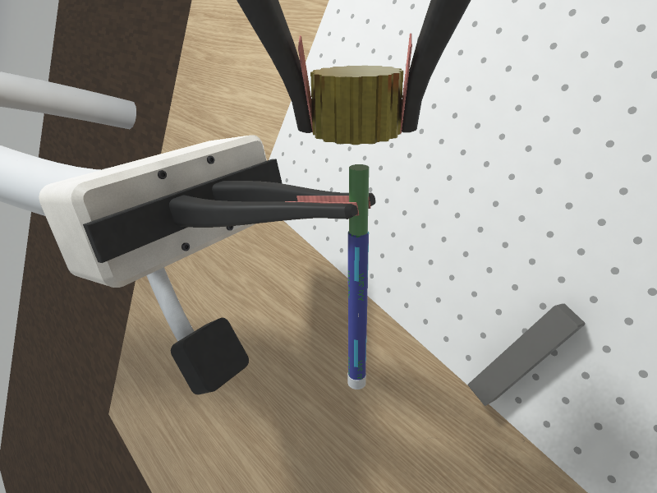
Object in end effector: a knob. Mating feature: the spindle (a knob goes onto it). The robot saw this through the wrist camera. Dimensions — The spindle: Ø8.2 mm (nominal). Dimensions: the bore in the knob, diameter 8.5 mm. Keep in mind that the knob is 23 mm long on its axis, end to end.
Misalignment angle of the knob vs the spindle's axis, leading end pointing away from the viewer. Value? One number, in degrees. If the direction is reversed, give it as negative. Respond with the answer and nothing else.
0
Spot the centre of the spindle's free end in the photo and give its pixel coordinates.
(359, 167)
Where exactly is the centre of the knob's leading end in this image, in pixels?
(356, 133)
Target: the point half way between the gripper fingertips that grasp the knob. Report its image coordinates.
(356, 128)
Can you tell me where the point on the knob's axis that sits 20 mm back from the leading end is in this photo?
(356, 78)
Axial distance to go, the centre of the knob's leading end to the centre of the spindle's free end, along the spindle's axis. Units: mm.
14.6 mm
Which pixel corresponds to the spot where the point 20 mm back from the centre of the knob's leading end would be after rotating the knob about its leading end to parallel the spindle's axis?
(356, 78)
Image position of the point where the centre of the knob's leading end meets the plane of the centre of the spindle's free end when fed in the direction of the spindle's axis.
(356, 169)
